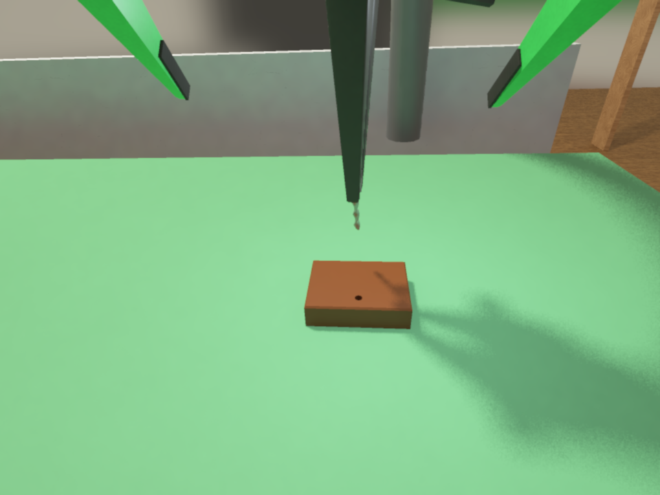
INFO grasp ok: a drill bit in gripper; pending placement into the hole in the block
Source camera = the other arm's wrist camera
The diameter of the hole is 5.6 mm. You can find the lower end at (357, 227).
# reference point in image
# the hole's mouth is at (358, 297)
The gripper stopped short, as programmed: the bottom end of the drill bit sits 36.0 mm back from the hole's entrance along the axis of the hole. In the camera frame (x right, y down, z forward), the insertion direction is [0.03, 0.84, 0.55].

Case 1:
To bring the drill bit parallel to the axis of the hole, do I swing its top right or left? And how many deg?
2.7° right
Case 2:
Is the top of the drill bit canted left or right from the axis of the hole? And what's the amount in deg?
2.7° left
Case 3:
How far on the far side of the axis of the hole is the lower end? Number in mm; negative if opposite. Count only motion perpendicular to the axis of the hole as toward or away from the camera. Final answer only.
39.8
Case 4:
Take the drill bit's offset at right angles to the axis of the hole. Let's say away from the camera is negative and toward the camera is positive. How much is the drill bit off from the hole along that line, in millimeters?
-39.8 mm
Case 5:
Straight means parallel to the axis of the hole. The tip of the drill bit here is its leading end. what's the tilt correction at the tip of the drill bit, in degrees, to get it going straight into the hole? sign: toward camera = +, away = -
+23.0°
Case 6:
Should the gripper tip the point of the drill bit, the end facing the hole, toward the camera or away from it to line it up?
Toward the camera
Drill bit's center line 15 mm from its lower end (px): (356, 215)
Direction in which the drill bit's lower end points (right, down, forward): [0.10, 0.56, 0.83]
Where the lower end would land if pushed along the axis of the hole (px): (356, 265)
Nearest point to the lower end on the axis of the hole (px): (359, 257)
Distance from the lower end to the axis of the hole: 39.9 mm
